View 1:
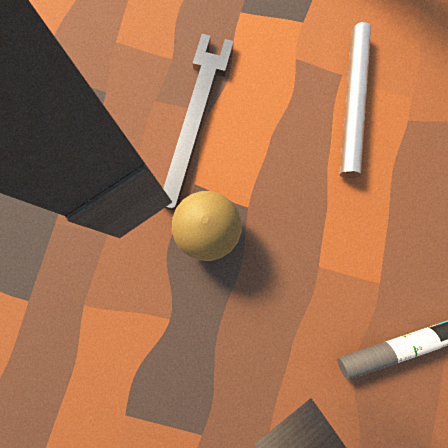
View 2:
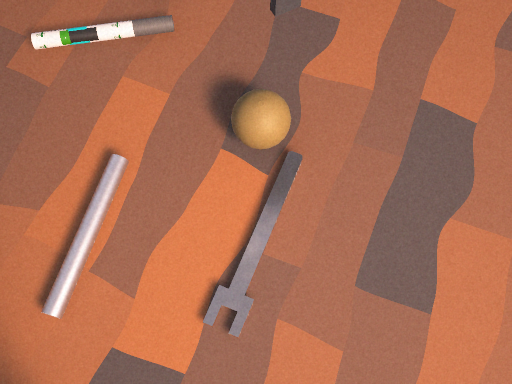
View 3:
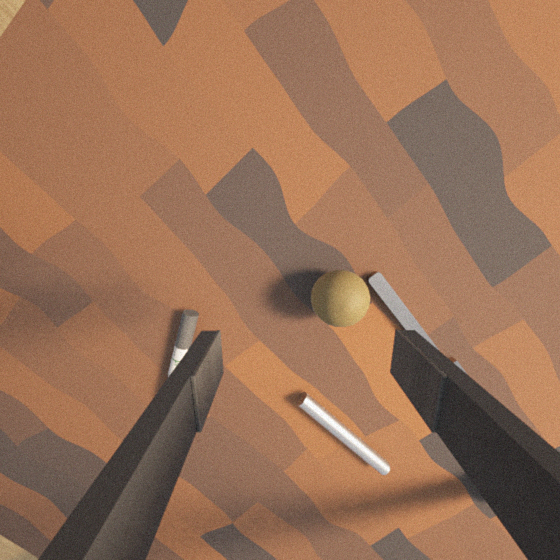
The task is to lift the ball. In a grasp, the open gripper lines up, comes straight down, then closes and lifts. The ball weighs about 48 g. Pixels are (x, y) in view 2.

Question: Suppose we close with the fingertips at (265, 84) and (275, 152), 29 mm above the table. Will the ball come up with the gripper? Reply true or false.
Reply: true
